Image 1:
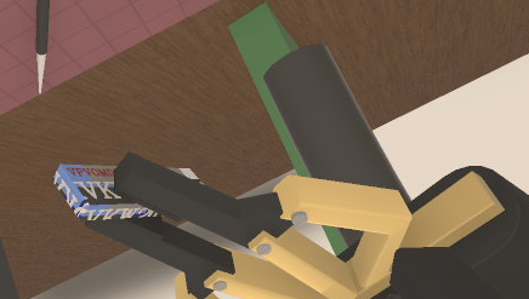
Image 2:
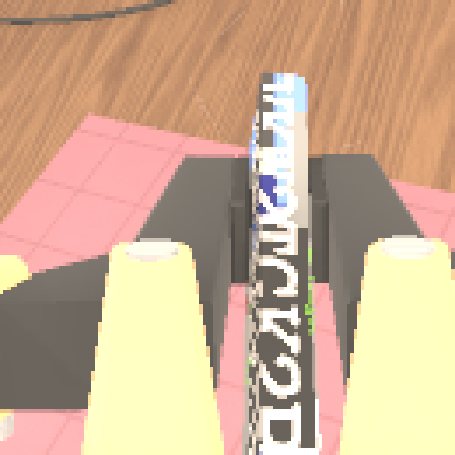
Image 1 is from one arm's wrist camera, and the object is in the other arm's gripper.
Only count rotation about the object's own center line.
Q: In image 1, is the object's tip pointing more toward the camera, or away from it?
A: Toward

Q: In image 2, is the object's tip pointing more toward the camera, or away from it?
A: Away

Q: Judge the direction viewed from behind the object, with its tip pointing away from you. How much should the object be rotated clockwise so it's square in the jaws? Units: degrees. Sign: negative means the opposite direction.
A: -9
